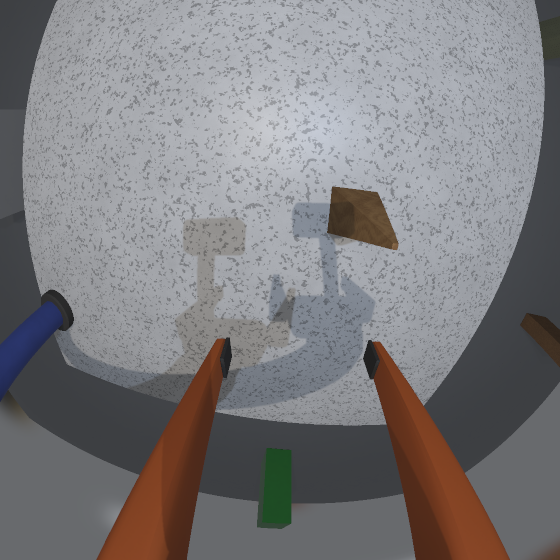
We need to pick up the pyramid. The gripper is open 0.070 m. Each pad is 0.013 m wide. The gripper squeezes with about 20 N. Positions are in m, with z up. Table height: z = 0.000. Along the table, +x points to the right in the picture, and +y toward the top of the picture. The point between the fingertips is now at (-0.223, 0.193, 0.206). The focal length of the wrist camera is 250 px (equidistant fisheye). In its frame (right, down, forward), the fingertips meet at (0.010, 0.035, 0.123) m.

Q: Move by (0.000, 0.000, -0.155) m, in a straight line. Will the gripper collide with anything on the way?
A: No

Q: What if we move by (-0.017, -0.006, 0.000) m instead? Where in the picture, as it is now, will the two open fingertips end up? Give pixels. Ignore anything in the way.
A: (201, 353) and (332, 358)

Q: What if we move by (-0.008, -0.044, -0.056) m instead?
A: (240, 340) and (327, 343)
